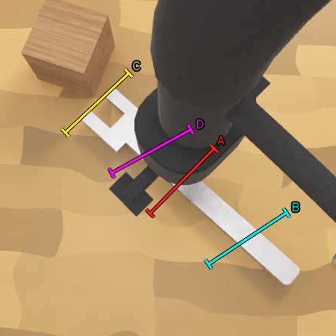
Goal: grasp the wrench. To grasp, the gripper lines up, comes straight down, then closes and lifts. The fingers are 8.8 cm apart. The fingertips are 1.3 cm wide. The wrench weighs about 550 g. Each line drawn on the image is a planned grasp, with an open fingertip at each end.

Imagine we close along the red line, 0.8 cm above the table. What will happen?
It's held firmly, and lifts cleanly.
